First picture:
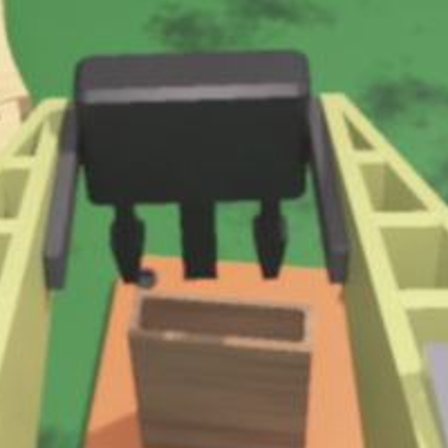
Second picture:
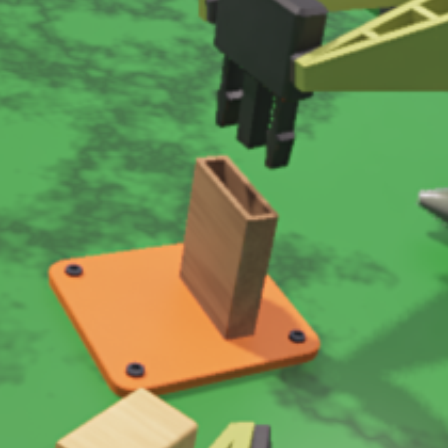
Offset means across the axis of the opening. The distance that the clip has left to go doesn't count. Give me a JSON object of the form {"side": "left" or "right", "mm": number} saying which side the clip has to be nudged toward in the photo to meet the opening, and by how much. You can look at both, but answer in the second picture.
{"side": "left", "mm": 1}

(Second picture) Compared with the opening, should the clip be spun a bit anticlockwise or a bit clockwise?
clockwise

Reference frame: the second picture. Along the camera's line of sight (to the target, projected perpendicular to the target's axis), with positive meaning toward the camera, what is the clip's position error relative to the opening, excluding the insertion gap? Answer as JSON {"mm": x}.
{"mm": 2}

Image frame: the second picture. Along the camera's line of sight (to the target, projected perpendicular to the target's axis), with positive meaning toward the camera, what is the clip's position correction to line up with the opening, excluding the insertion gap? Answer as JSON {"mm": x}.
{"mm": -2}

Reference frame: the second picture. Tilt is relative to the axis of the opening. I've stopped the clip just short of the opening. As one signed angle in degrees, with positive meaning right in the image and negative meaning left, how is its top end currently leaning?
-2°

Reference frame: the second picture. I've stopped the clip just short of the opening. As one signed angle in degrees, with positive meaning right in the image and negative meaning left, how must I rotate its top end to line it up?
2°
